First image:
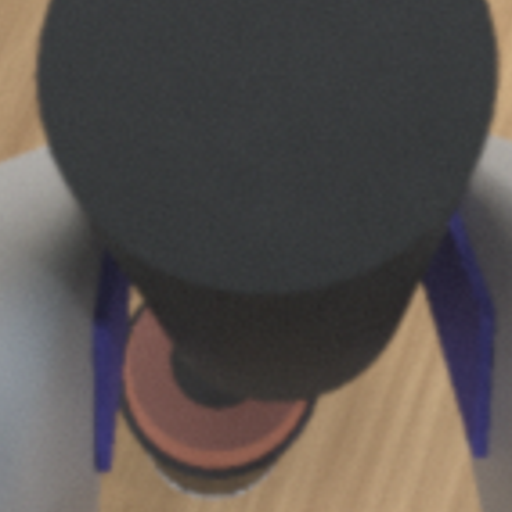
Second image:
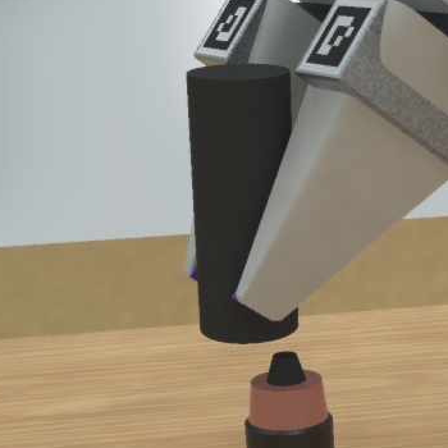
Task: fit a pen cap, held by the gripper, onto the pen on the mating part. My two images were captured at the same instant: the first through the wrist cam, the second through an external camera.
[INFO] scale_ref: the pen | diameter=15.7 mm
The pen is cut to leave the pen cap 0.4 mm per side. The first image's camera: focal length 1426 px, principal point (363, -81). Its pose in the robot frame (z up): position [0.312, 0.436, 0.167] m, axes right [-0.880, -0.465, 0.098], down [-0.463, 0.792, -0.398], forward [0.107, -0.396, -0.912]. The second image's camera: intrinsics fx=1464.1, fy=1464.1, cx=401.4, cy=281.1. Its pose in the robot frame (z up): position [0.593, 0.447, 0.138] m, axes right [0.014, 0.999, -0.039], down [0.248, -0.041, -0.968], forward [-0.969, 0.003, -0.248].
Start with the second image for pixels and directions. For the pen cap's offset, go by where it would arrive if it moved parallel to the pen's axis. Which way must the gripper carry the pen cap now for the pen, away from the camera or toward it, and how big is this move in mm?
Toward the camera, 2 mm.
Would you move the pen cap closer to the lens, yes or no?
Yes
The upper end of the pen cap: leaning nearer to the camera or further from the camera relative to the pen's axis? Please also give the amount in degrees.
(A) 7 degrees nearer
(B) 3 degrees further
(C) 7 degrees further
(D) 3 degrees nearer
D
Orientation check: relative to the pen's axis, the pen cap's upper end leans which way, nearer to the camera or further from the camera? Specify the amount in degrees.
nearer, 3 degrees
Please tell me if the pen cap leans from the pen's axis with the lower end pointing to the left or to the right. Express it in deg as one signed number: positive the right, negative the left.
-1
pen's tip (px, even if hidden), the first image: (220, 349)
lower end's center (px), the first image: (282, 267)
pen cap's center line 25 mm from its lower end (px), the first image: (277, 193)
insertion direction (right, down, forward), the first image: [-0.10, 0.40, 0.91]
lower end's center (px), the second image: (249, 328)
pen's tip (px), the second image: (284, 354)
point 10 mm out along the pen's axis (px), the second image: (281, 305)
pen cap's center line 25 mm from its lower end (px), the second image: (244, 204)
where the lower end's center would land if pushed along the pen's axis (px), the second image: (251, 354)
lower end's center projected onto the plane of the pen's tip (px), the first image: (279, 279)
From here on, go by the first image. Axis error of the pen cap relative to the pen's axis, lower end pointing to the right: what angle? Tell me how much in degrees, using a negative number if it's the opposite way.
3
